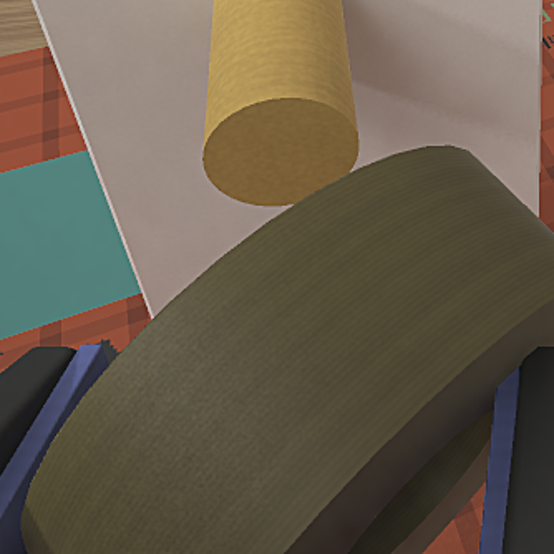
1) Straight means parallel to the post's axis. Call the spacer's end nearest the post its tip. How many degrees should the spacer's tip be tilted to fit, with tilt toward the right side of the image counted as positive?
32°

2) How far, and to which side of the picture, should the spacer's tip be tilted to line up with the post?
32° to the right

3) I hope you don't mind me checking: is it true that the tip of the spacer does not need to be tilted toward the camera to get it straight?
Yes

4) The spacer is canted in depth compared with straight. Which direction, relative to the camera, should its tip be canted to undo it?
Away from the camera

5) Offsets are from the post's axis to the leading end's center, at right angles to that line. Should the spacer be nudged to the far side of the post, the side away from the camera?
No
